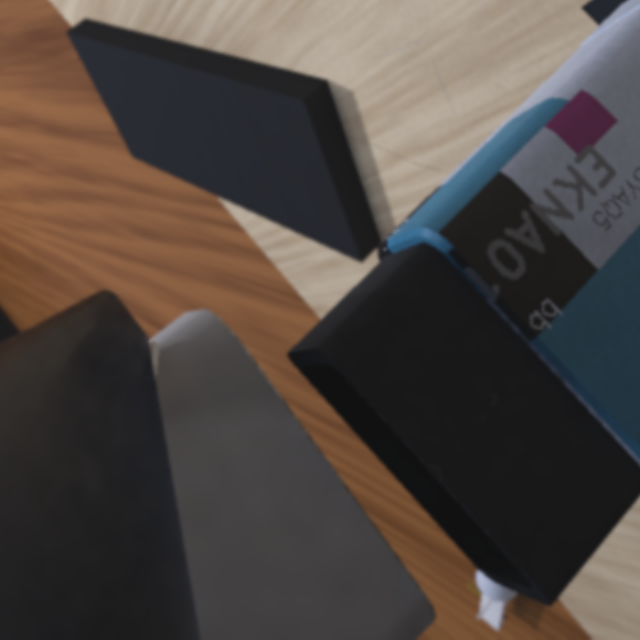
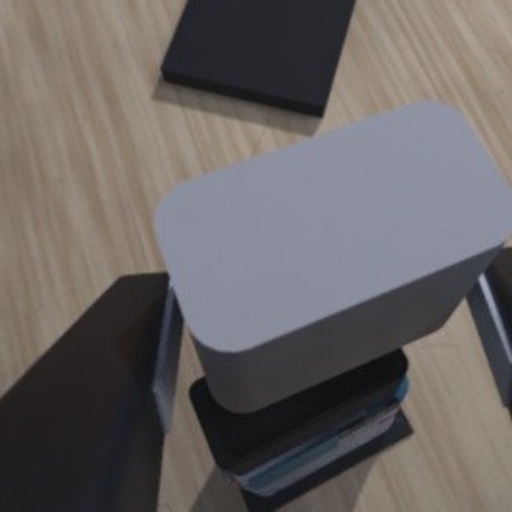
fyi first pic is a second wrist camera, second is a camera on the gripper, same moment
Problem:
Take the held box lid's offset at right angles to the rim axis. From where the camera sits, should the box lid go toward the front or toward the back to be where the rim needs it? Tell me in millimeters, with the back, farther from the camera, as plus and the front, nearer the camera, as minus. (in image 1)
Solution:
-4 mm
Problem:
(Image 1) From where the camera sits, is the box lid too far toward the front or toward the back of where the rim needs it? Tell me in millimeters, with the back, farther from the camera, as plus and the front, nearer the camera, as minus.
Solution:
+4 mm
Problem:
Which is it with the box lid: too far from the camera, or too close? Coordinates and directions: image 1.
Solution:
Too far from the camera, 4 mm.
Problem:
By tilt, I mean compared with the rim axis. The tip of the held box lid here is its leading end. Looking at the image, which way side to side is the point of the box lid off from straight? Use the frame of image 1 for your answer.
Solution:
Right
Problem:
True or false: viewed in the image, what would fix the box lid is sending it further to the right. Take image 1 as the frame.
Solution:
True
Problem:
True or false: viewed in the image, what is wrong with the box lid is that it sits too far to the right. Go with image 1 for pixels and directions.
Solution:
False
